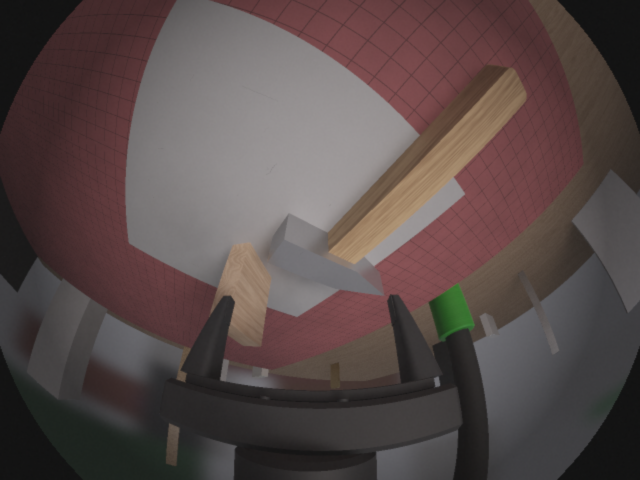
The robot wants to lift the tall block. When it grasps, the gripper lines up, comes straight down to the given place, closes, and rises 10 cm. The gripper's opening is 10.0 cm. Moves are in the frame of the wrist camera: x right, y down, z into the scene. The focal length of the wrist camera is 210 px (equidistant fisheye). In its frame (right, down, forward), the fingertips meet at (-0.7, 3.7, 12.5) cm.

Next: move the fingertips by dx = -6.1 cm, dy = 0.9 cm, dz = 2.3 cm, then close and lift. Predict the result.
It's held firmly, and lifts cleanly.

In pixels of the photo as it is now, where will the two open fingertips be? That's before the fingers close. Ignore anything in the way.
(182, 294) and (295, 301)

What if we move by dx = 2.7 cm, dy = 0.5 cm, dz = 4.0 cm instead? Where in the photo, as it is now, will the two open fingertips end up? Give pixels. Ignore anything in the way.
(283, 293) and (403, 289)
